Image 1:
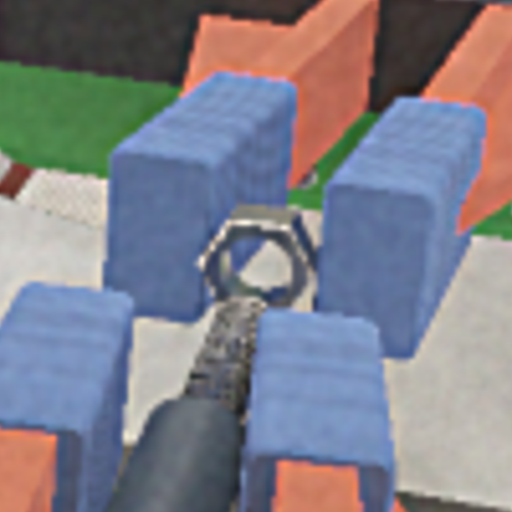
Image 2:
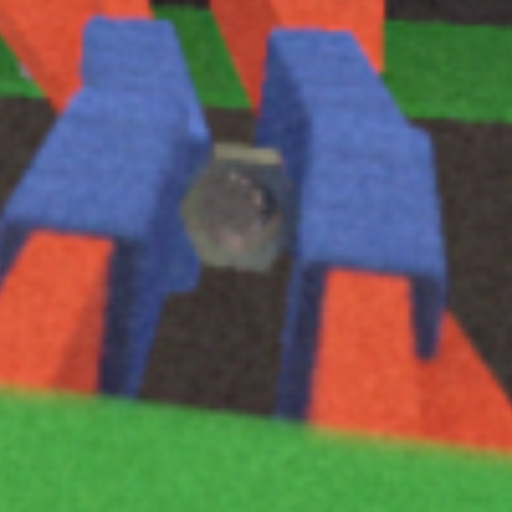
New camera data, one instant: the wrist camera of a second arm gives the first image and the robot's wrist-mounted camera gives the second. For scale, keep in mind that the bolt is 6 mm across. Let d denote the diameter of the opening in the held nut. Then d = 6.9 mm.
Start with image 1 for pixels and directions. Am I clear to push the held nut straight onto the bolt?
Not yet. Tilt the held nut's back end 19° closer to the camera, pivoting on its leading end. Move the held nut 1.1 mm right. Then slide it straight on.
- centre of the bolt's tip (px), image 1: [248, 320]
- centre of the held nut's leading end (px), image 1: [255, 272]
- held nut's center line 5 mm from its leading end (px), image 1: [264, 254]
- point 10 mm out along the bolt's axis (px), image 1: [275, 254]
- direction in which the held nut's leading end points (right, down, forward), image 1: [-0.22, 0.39, -0.89]
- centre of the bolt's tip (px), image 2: [230, 208]
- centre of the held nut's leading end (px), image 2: [239, 198]
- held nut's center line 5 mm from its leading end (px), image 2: [240, 214]
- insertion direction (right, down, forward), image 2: [0.05, 0.05, 1.00]
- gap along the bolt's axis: 6.0 mm
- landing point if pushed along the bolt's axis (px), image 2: [241, 201]
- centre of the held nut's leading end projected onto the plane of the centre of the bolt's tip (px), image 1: [238, 312]
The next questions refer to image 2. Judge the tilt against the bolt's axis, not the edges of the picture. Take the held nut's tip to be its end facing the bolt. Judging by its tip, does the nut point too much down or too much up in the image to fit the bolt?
up
